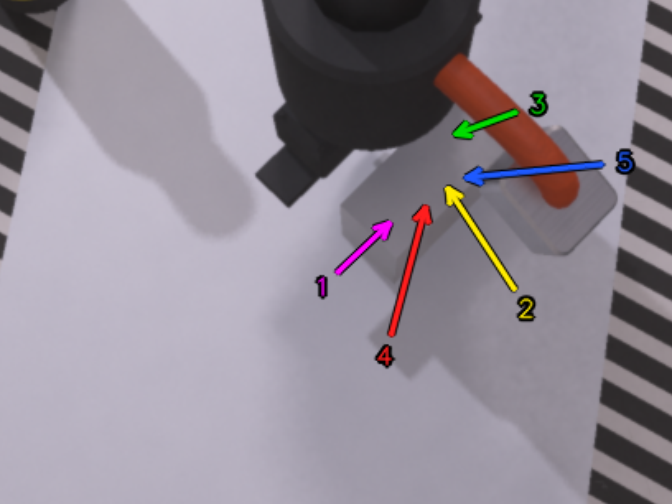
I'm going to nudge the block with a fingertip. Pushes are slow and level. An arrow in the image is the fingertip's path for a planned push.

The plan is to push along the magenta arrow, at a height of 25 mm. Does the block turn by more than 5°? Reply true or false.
false
